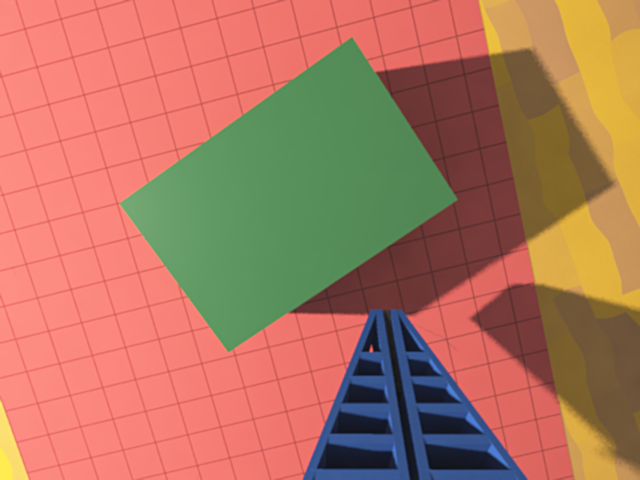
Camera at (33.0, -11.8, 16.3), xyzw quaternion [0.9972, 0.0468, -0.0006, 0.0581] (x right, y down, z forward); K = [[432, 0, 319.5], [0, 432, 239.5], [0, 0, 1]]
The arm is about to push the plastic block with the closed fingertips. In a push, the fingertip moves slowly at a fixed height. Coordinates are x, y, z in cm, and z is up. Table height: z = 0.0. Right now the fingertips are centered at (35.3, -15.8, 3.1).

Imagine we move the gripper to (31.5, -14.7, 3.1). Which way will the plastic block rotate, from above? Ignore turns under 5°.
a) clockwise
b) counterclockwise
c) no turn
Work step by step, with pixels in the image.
The push goes from (383, 325) to (264, 280).
In the image, it goes mostly left.
The center of mass is at (292, 199).
The push's line passes below the center of mass.
Pushing left, below the center of mass, turns it clockwise.
Answer: a

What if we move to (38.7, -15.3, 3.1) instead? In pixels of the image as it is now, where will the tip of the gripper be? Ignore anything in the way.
(493, 319)
